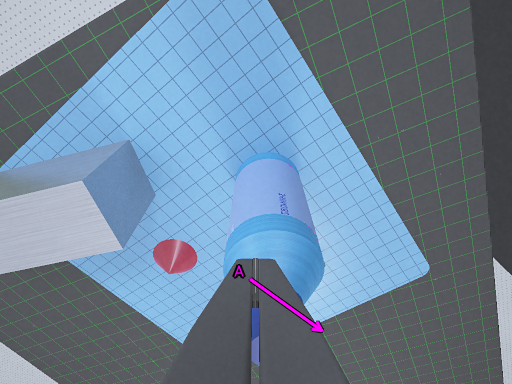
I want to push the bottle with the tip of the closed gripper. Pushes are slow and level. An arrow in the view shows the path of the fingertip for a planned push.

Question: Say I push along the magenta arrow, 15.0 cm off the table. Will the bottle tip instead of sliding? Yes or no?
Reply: Yes
